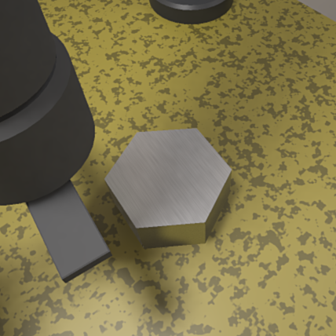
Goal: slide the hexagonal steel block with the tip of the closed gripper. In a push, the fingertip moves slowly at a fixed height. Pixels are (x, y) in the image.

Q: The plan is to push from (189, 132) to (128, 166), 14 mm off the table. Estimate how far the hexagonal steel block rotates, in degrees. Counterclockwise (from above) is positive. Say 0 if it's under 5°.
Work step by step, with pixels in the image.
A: In the image, it goes mostly left.
The center of mass is at (170, 187).
The push's line passes above the center of mass.
Pushing left, above the center of mass, turns it counterclockwise.
Answer: 24
